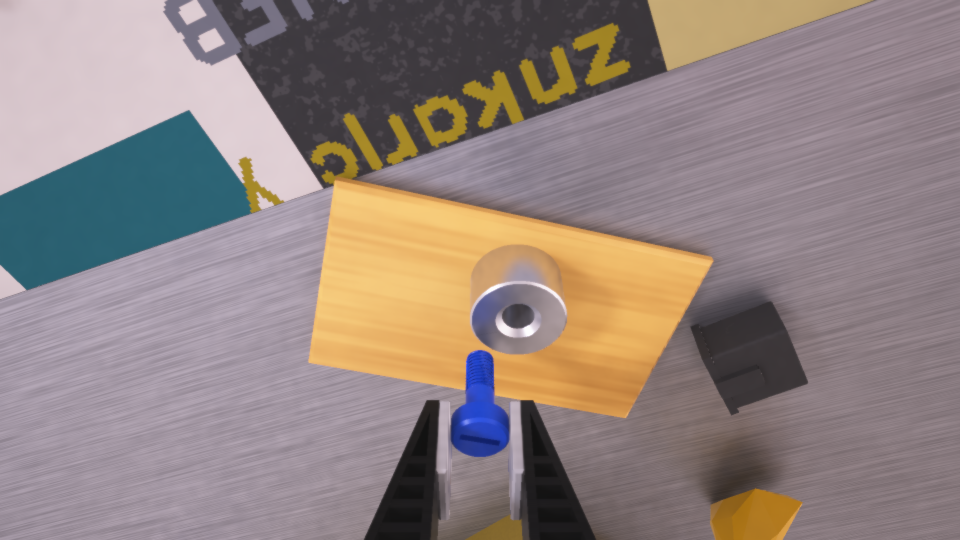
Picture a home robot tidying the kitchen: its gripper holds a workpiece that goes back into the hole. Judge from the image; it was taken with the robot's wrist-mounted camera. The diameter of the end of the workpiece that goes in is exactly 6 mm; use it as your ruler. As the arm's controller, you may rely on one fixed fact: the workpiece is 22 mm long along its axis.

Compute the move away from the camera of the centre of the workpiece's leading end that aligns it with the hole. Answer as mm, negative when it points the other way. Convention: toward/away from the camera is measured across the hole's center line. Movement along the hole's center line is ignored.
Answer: -10.5
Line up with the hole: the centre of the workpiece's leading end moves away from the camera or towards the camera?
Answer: towards
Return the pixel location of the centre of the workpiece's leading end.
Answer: (479, 359)
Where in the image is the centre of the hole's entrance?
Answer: (518, 320)
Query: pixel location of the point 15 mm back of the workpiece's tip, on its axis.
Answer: (479, 412)
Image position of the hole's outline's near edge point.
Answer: (518, 308)
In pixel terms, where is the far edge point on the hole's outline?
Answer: (518, 332)
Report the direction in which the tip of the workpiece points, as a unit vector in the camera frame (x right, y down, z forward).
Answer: [0.00, -0.60, 0.80]
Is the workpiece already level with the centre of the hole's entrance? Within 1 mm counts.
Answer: yes
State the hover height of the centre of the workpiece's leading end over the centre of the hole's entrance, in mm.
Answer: 0.1
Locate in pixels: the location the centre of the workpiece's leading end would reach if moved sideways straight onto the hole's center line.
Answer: (518, 321)
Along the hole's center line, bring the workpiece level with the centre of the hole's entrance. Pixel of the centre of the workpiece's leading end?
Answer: (479, 358)
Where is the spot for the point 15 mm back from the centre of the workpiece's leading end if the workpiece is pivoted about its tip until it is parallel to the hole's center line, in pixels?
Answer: (479, 412)
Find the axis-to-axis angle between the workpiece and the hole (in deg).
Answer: 0
